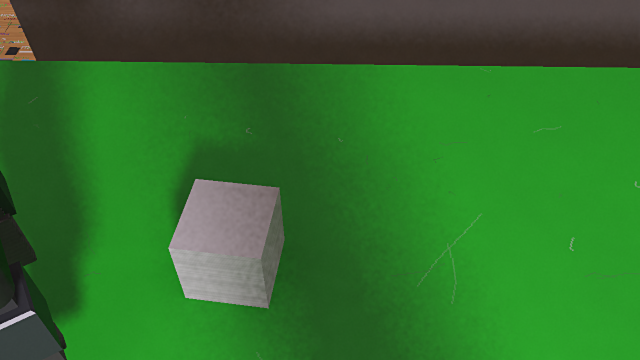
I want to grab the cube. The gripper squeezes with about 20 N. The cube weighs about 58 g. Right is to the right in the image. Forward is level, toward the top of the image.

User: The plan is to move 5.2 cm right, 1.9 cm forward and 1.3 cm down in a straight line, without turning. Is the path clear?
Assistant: Yes.
